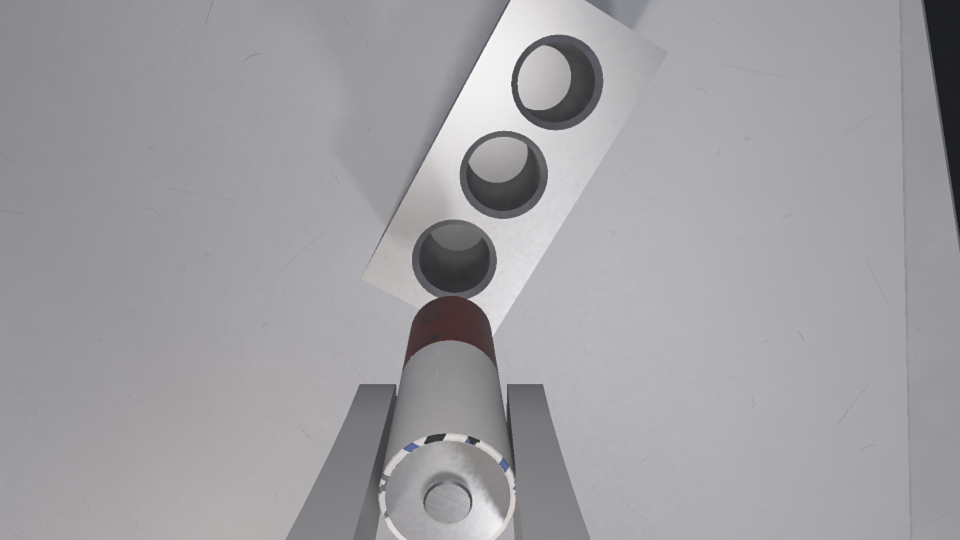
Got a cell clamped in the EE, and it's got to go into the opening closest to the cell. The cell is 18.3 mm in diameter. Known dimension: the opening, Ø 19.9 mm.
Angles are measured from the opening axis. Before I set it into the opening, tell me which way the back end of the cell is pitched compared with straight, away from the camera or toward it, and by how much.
Toward the camera by 3.9°
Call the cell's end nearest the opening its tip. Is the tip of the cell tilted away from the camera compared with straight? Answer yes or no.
yes
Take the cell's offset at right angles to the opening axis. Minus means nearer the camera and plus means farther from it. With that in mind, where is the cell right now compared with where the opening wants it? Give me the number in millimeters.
+6.0 mm
